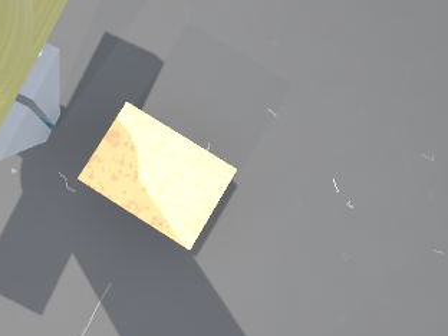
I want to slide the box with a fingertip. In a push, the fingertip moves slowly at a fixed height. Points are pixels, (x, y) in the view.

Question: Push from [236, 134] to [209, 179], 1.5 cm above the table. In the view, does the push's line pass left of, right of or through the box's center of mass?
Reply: Right of it

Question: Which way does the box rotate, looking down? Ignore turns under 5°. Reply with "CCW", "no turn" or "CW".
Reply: CW
